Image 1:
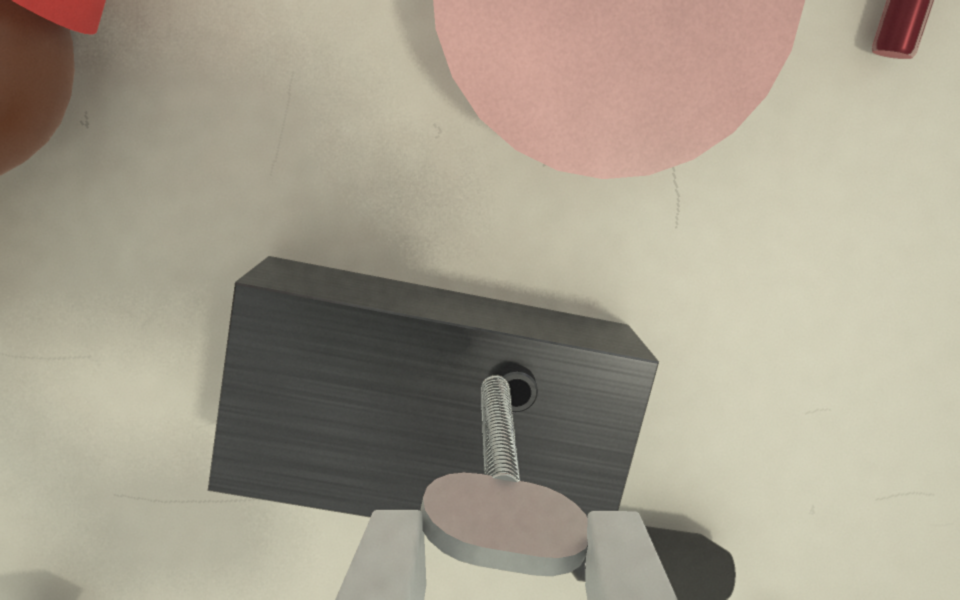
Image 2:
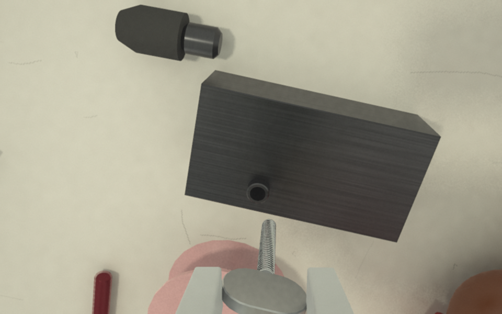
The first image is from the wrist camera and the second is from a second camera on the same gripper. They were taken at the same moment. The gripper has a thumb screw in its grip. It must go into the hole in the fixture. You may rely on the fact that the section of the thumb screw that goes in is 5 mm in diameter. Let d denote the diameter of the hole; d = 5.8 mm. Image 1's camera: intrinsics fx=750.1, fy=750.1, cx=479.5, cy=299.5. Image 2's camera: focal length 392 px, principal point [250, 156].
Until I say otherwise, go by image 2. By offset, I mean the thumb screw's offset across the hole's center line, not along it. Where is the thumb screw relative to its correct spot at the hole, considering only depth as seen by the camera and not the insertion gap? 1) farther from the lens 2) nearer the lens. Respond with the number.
1
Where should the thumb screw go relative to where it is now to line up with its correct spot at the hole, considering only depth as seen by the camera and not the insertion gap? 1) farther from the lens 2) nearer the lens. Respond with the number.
2
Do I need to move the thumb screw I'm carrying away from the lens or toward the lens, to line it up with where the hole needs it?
I need to move it toward the lens.
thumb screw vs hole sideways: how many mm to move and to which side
5.4 mm, left
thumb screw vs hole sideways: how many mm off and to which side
5.4 mm, right
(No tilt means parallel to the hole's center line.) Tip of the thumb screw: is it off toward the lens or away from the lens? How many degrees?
Away from the lens, 6°
